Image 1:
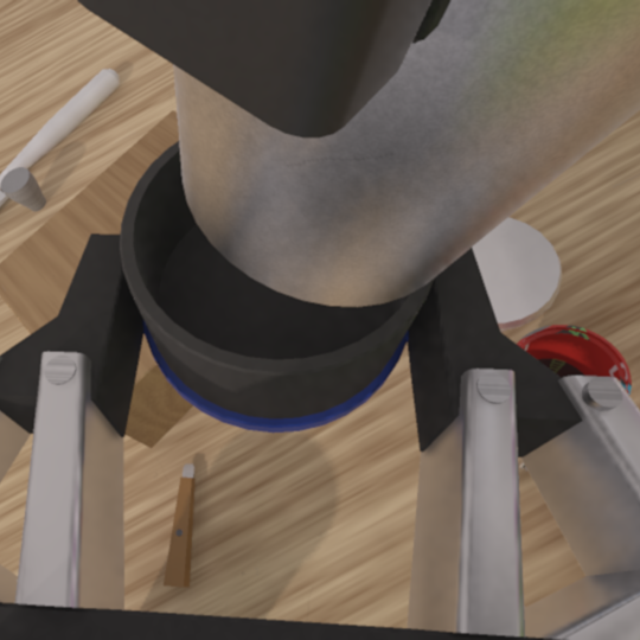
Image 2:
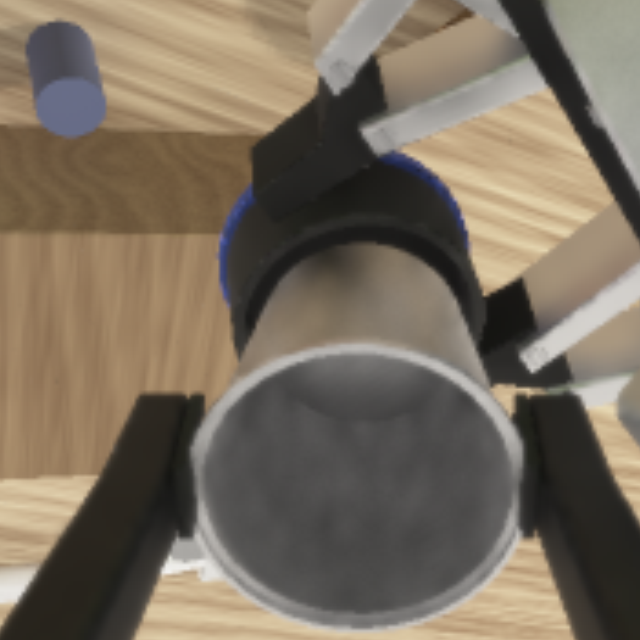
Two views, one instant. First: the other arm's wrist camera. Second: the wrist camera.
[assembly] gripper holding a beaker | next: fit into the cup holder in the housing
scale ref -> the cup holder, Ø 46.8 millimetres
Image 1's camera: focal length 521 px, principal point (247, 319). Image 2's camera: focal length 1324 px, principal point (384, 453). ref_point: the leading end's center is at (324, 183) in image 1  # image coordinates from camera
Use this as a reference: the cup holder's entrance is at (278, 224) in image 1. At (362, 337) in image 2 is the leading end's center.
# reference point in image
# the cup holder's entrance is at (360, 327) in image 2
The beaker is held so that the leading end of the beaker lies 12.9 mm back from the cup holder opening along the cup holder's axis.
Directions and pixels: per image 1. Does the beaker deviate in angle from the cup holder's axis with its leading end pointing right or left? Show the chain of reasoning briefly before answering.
Leading end at (324, 183)
10 mm back along its center line: (349, 124)
If it were straight, that would be at (333, 126)
The difference has a component of 15.9 px right
At about 8.48 px/mm, that's 15.9 / 8.48 = 1.9 mm
Its rear end leans asin(1.9 / 10) = 11° that way, so its leading end points left
Final answer: Left
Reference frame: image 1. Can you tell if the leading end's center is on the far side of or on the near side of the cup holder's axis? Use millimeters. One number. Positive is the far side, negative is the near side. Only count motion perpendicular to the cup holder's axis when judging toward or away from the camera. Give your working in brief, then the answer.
Image 1: leading end at (324, 183), cup holder at (278, 224)
Image 2: leading end at (362, 337), cup holder at (360, 327)
Let g be the gap along the axis, d the offset away from image 1's camera, and s the offset to the right in image 1
s ≈ 6.3 mm
In image 1 it looks 5.7 mm out along the axis: 0.59 g + 0.8 d - 0.05 s = 5.7
In image 2 it looks 0.0 mm across the axis (right is positive): -0.95 d - 0.31 s = 0.0
Solving: g = 13.0 mm, d = -2.1 mm
Final answer: -2.1
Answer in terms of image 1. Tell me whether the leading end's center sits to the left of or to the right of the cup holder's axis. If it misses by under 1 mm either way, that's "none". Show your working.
Leading end at (324, 183), cup holder at (278, 224)
Gap along the axis ≈ 12.9 mm
Pushed straight in, it lands at (316, 238)
Its miss has a component of 39.5 px right
Scale that way ≈ 6.29 px/mm
Offset = 39.5 / 6.29 = 6.3 mm
Final answer: Right
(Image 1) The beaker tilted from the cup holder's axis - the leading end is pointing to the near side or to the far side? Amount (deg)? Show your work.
Leading end at (324, 183)
10 mm back along its center line: (349, 124)
If it were straight, that would be at (333, 126)
The difference has a component of 3.7 px to the far side
At about 6.17 px/mm, that's 3.7 / 6.17 = 0.6 mm
Its rear end leans asin(0.6 / 10) = 3° that way, so its leading end points to the near side
Final answer: 3° to the near side
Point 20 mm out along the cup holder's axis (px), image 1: (281, 128)
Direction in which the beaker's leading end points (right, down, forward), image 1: [-0.16, 0.47, 0.87]
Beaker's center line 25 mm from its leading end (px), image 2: (360, 402)
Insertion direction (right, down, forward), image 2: [-0.14, -0.63, 0.76]
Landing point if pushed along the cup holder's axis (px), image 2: (354, 300)
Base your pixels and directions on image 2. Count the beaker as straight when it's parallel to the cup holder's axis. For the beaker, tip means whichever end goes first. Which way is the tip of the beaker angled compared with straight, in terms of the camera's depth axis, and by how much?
Away from the camera, 9°
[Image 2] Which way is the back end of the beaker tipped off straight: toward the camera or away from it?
The back end is tipped toward the camera.
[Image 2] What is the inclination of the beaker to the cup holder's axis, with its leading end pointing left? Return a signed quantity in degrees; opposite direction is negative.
-7
